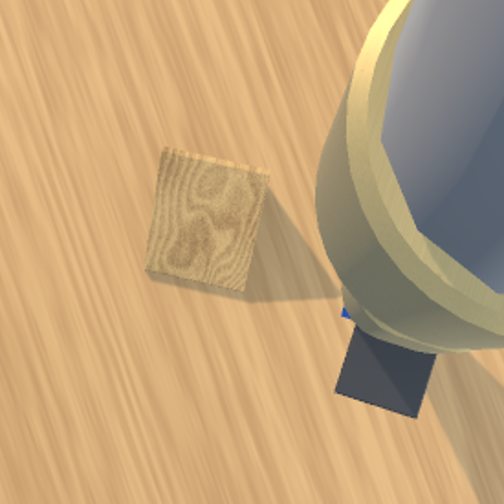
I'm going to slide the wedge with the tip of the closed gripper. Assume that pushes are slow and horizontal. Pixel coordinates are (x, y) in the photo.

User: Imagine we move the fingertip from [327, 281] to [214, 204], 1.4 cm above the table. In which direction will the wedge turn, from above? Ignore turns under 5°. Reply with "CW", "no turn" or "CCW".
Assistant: no turn
